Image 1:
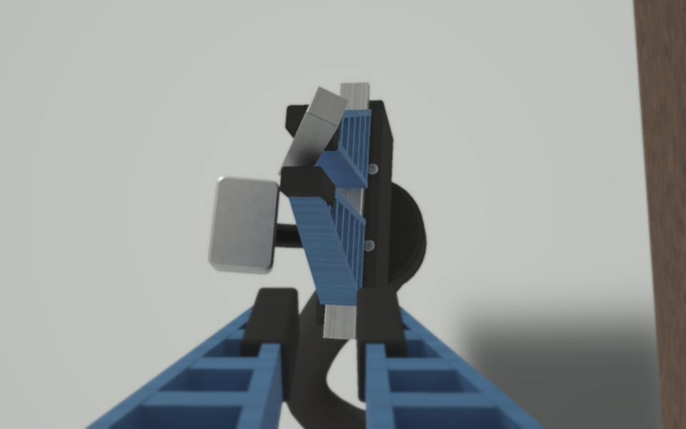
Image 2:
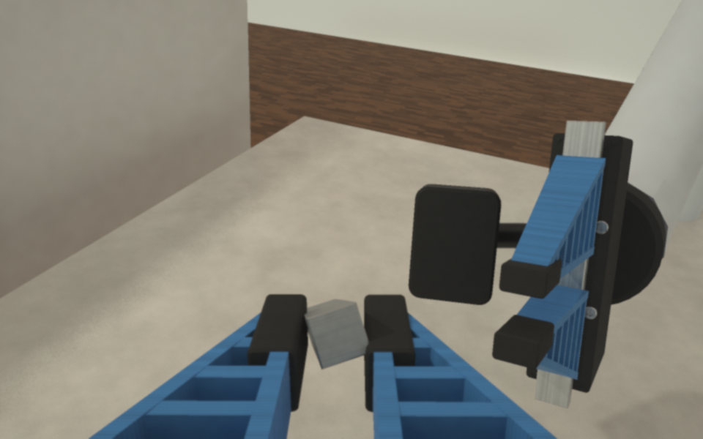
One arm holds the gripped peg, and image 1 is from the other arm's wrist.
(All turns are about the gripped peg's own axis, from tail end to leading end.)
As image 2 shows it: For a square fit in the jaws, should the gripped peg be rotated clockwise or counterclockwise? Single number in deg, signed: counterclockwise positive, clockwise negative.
-18

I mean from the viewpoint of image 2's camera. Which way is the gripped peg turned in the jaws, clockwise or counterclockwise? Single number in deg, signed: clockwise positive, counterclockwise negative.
-18
